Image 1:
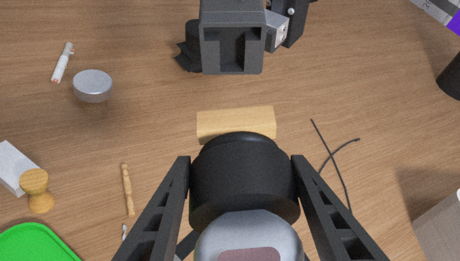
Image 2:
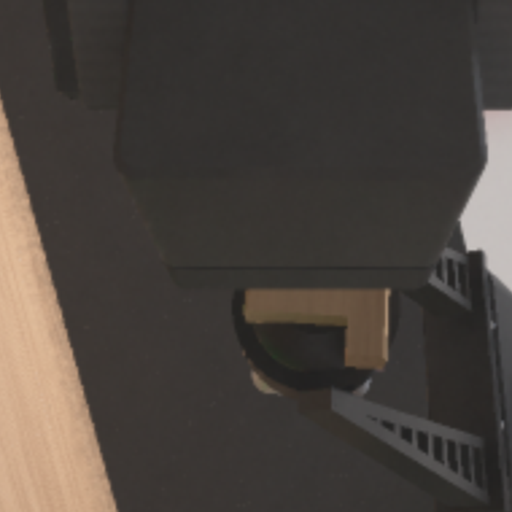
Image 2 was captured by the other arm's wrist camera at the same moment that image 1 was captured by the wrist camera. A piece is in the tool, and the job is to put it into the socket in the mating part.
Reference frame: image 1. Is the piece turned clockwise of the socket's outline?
No.
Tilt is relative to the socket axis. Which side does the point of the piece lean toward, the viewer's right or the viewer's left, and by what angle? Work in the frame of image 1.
The viewer's left, 2.3°
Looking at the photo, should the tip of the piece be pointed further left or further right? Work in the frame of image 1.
It should be pointed further right.
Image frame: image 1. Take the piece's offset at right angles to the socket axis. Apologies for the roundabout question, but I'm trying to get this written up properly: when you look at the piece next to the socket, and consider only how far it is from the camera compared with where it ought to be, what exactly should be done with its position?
Move it farther from the camera
